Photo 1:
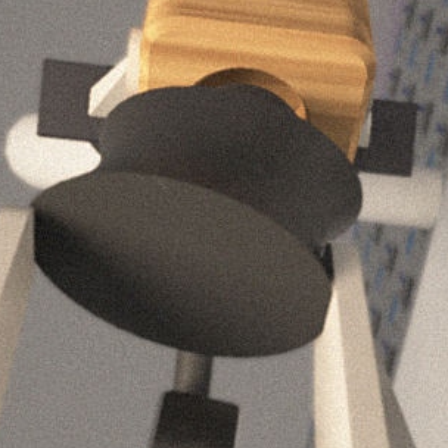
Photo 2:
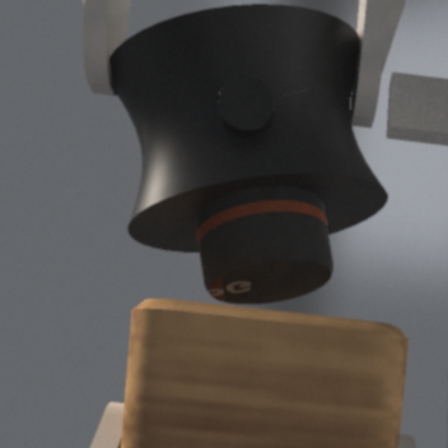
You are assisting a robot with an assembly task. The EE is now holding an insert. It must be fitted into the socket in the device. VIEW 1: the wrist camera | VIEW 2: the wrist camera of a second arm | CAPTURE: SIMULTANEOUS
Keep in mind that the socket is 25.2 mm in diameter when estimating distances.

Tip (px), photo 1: (246, 140)
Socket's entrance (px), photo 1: (243, 124)
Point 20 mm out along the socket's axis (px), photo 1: (240, 189)
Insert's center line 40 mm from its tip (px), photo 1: (183, 256)
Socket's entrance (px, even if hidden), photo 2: (263, 326)
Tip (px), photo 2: (270, 284)
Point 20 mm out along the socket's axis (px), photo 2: (273, 217)
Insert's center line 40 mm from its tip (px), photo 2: (238, 83)
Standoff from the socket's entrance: 8.4 mm
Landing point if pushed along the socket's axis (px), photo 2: (266, 328)
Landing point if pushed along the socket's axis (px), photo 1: (248, 114)
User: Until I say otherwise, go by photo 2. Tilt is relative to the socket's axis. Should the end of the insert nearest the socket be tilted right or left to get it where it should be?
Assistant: left
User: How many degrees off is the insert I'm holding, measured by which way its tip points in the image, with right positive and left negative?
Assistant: 13.7°
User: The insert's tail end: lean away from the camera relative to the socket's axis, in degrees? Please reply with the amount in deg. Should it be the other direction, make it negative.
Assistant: 8.8
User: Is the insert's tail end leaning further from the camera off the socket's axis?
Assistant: Yes
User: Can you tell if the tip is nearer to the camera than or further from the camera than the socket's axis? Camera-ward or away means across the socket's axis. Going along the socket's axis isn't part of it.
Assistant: Further
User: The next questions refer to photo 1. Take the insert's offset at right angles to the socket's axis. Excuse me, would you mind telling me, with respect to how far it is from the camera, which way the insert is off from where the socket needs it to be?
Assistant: Too near the camera
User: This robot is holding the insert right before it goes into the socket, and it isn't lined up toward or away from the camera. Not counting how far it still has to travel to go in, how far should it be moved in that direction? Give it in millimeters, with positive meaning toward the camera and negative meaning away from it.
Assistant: -2.6 mm
